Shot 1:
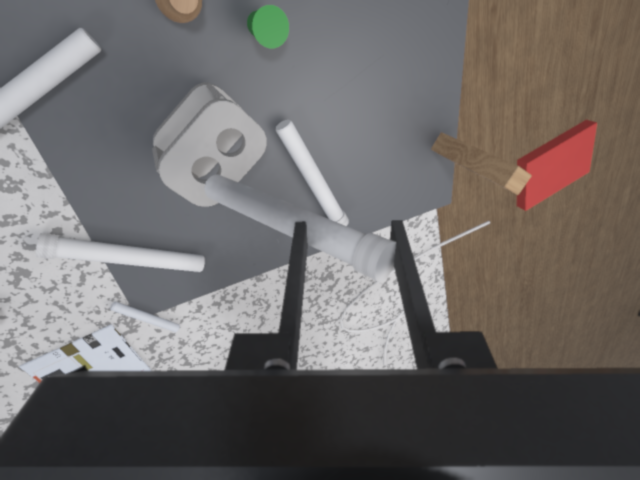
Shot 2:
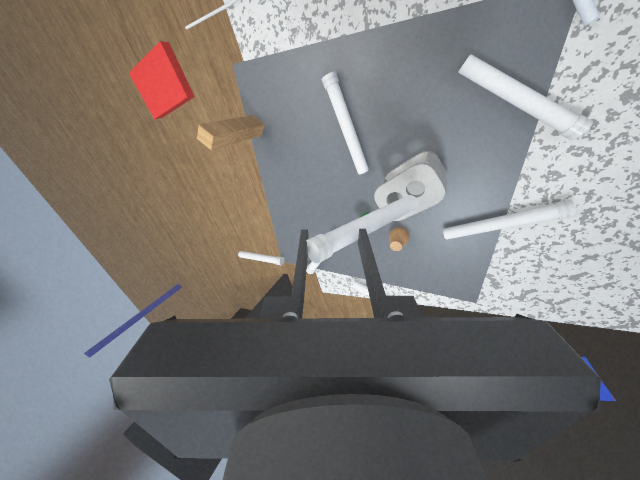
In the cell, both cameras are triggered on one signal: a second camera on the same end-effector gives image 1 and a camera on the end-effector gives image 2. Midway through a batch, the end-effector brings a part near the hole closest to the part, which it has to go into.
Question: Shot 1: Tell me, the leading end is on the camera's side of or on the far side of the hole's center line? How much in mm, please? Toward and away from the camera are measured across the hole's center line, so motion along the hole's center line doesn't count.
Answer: Camera's side, 1.5 mm
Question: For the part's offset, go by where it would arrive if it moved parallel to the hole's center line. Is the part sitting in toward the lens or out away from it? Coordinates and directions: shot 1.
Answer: in
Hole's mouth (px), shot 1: (206, 170)
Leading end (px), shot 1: (214, 186)
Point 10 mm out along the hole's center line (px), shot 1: (209, 177)
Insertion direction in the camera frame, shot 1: [-0.41, -0.50, 0.76]
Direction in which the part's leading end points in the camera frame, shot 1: [-0.76, -0.34, 0.55]
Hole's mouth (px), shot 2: (415, 189)
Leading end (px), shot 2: (411, 202)
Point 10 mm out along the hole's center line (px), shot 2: (413, 193)
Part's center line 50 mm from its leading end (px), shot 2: (369, 223)
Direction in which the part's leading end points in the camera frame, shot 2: [0.78, -0.37, 0.51]
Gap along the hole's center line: 25.5 mm
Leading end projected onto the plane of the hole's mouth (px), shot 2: (415, 191)
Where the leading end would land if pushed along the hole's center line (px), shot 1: (205, 168)
